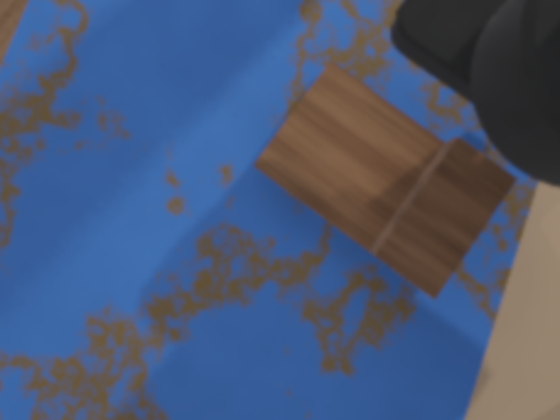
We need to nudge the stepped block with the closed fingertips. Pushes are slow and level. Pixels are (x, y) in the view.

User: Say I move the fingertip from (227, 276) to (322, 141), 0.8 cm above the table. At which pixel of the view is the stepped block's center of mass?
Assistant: (405, 193)

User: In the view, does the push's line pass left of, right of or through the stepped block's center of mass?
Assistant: Left of it

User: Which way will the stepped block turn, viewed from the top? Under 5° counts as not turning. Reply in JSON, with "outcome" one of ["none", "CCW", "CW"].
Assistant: {"outcome": "CW"}
